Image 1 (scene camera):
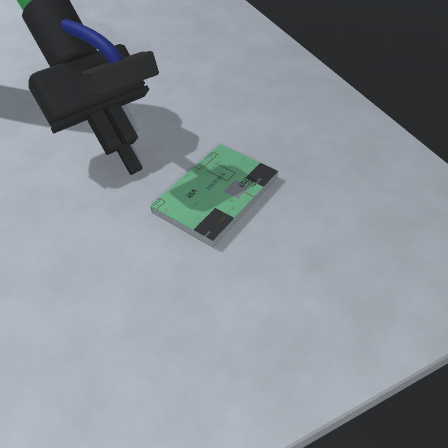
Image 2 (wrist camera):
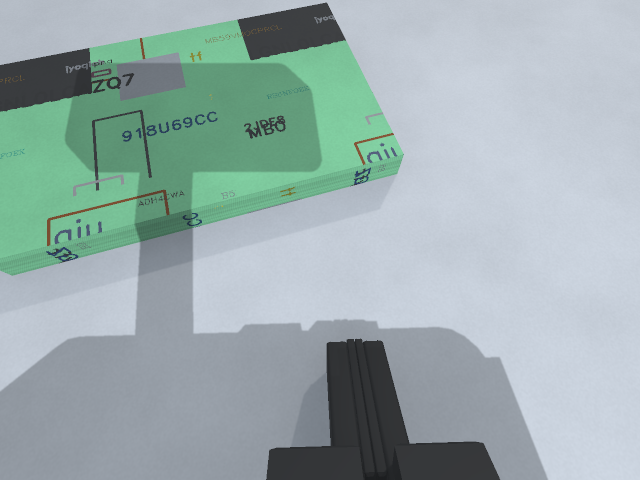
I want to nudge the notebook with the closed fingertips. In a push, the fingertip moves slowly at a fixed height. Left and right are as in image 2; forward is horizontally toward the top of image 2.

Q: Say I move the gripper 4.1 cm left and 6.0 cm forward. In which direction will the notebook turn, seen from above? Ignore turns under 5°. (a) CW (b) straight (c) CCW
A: b

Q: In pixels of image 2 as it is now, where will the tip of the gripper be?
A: (224, 167)

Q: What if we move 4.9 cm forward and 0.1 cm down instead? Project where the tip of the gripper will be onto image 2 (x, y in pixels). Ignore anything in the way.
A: (347, 197)
